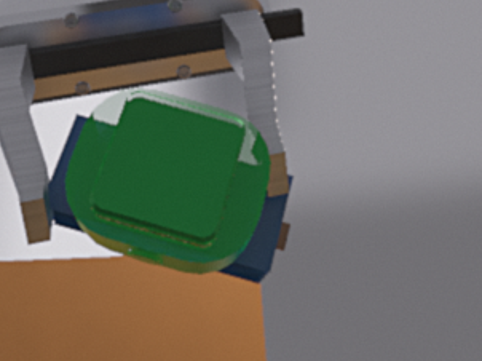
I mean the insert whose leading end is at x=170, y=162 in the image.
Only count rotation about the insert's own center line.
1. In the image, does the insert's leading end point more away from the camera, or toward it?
Toward

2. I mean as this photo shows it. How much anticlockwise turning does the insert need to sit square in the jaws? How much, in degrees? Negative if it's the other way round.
27
